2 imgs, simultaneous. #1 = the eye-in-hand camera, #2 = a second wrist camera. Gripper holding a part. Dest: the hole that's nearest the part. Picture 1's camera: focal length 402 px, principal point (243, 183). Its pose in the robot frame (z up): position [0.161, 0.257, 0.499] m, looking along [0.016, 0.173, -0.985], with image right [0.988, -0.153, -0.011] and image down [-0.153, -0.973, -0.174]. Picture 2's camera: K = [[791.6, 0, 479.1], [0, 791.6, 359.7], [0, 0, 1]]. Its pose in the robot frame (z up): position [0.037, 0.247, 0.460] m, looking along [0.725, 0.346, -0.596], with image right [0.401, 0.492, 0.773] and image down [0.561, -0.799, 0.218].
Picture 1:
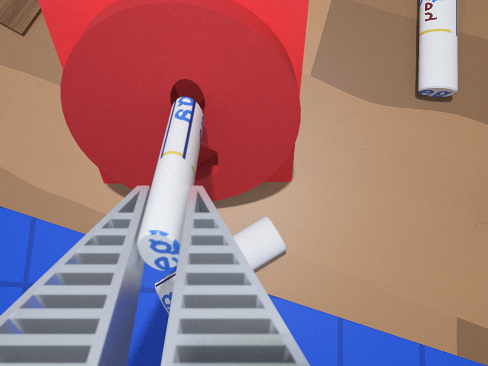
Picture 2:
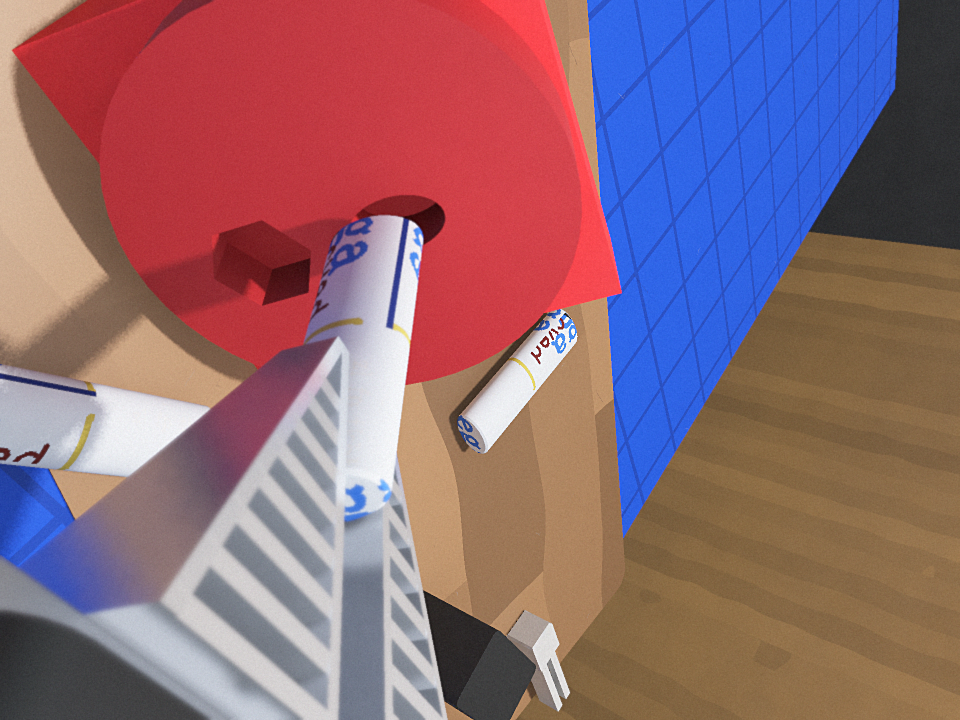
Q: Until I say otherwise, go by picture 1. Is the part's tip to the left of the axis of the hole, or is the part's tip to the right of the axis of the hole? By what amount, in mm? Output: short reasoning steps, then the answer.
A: Tip at (187, 117), hole at (187, 102)
Gap along the axis ≈ 4.6 mm
Pushed straight in, it lands at (188, 111)
Its miss has a component of 2.4 px to the right
Scale that way ≈ 2.26 px/mm
Offset = 2.4 / 2.26 = 1.1 mm
Final answer: 1.1 mm right
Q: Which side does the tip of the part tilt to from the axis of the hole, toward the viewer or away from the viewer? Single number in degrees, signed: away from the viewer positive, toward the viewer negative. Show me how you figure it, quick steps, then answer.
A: Tip at (187, 117)
50 mm back along its center line: (170, 200)
If it were straight, that would be at (173, 199)
The difference has a component of 2.4 px away from the viewer
At about 1.89 px/mm, that's 2.4 / 1.89 = 1.3 mm
Its back end leans asin(1.3 / 50) = 1° that way, so its tip points toward the viewer
Final answer: -1
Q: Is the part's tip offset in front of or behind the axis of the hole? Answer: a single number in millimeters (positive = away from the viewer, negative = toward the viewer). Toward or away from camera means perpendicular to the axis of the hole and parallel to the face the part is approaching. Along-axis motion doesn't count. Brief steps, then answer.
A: Picture 1: tip at (187, 117), hole at (187, 102)
Picture 2: tip at (376, 241), hole at (397, 225)
Let g be the gap along the axis, d the offset away from picture 1's camera, and s the offset to the right in picture 1
s ≈ 1.0 mm
In picture 1 it looks 6.4 mm out along the axis: 0.56 g + 0.83 d = 6.4
In picture 2 it looks -4.2 mm across the axis (right is positive): -0.97 d + 0.24 s = -4.2
Solving: g = 4.6 mm, d = 4.6 mm
Final answer: +4.6
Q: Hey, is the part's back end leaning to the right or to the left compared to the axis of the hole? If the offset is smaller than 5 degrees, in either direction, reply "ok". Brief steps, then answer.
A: Tip at (187, 117)
50 mm back along its center line: (170, 200)
If it were straight, that would be at (173, 199)
The difference has a component of 2.9 px to the left
At about 2.84 px/mm, that's 2.9 / 2.84 = 1.0 mm
Its back end leans asin(1.0 / 50) = 1° that way, so its tip points to the right
Final answer: ok
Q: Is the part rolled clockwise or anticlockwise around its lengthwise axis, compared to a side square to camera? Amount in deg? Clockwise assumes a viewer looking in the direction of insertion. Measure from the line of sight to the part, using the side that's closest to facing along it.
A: 15 degrees anticlockwise
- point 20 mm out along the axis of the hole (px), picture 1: (182, 129)
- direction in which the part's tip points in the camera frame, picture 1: [0.03, -0.71, 0.70]
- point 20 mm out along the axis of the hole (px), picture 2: (390, 279)
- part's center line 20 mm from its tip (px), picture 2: (365, 297)
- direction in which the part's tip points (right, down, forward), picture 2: [0.02, -0.69, 0.72]
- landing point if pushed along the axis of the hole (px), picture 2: (378, 230)
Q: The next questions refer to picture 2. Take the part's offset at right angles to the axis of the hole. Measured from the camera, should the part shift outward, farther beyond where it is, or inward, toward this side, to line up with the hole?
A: Inward
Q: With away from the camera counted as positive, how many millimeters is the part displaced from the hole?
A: 2.2 mm
